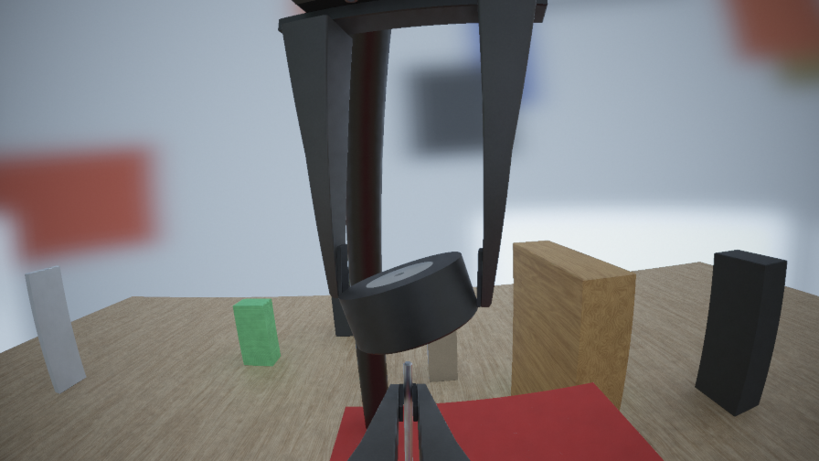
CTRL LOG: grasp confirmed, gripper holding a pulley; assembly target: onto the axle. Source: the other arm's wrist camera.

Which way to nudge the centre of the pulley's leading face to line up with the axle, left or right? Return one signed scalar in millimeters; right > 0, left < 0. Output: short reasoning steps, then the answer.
Leading end at [418, 325], axle at [407, 362]
Gap along the axis ≈ 14.7 mm
Pushed straight on, it lands at [418, 361]
Its miss has a component of 10.5 px right
Scale that way ≈ 2.7 px/mm
Offset = 10.5 / 2.7 = 3.9 mm
Final answer: -3.9
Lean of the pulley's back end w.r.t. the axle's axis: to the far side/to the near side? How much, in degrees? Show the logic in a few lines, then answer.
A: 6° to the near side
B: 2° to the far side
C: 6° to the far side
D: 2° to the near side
Leading end at [418, 325]
10 mm back along its center line: [408, 300]
If it were straight, that would be at [418, 299]
The difference has a component of 0.3 px to the far side
At about 0.79 px/mm, that's 0.3 / 0.79 = 0.4 mm
Its back end leans asin(0.4 / 10) = 2° that way, so its leading end points to the near side
Final answer: B
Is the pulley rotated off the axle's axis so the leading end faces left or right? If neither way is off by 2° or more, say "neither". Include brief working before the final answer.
Leading end at [418, 325]
10 mm back along its center line: [408, 300]
If it were straight, that would be at [418, 299]
The difference has a component of 9.2 px left
At about 2.82 px/mm, that's 9.2 / 2.82 = 3.3 mm
Its back end leans asin(3.3 / 10) = 19° that way, so its leading end points right
Final answer: right
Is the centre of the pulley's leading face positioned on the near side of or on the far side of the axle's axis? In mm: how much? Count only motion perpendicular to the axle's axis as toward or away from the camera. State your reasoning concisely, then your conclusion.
Leading end at [418, 325], axle at [407, 362]
Gap along the axis ≈ 14.7 mm
Pushed straight on, it lands at [418, 361]
Its miss has a component of 0.4 px to the far side
Scale that way ≈ 1.15 px/mm
Offset = 0.4 / 1.15 = 0.3 mm
Final answer: 0.3 mm to the far side
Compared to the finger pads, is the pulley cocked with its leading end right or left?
right
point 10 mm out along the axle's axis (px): [407, 337]
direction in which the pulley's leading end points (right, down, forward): [0.33, 0.94, 0.05]
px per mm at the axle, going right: 2.7
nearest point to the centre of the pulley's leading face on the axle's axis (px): [407, 325]
